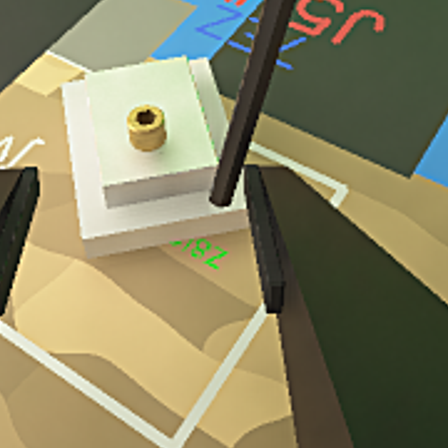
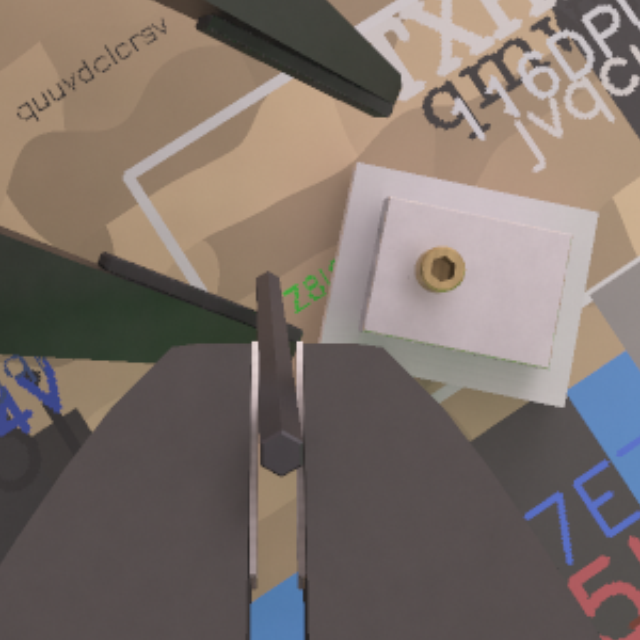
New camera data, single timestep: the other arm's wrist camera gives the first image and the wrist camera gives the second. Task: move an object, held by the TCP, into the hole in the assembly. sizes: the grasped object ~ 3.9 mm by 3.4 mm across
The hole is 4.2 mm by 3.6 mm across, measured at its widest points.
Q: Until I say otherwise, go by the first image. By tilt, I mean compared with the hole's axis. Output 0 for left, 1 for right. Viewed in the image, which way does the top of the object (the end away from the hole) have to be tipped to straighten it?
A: 0
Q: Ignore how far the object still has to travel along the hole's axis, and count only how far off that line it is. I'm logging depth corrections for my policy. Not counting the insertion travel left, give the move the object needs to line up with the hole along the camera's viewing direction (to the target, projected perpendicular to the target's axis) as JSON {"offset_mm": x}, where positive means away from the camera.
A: {"offset_mm": 24.8}
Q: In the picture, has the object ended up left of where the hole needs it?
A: No
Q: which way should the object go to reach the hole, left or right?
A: left
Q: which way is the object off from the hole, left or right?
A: right
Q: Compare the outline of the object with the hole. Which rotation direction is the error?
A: Counterclockwise
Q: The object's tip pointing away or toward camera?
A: toward
